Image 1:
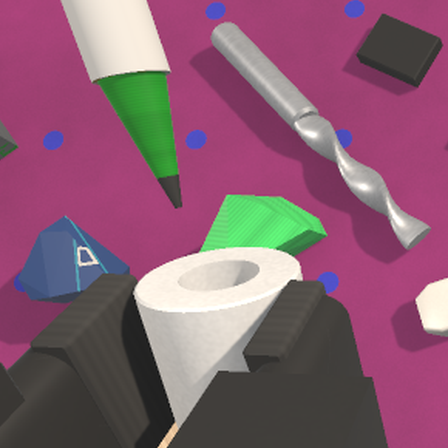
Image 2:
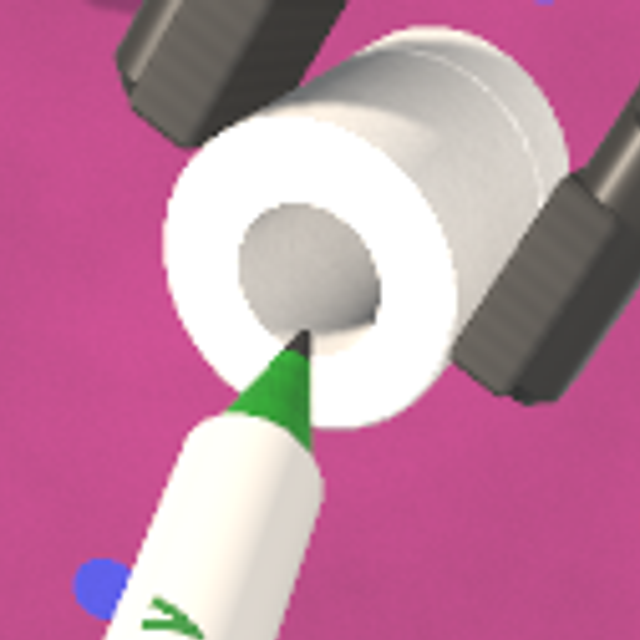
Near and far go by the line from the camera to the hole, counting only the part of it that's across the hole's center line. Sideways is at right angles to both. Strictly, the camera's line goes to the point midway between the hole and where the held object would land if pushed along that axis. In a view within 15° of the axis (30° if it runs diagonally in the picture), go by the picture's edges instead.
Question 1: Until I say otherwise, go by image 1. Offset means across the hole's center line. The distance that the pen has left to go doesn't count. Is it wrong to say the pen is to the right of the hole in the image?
Yes

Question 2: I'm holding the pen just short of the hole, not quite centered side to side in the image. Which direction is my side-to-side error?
Leftward.

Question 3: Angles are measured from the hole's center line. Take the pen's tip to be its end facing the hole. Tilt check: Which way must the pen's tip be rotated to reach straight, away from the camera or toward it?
The tip must be rotated 16° away from the camera.

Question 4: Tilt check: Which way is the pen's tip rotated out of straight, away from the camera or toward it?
The tip is rotated 16° toward the camera.

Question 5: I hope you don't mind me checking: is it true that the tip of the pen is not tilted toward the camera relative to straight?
No

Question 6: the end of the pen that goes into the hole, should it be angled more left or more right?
left

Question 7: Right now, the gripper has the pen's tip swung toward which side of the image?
Right

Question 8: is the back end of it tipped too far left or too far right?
left
